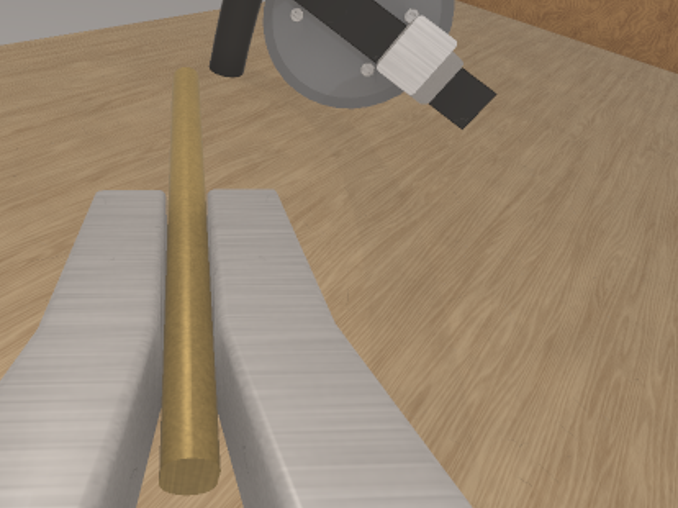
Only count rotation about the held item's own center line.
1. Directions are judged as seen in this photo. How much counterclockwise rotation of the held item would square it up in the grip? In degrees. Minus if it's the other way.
5
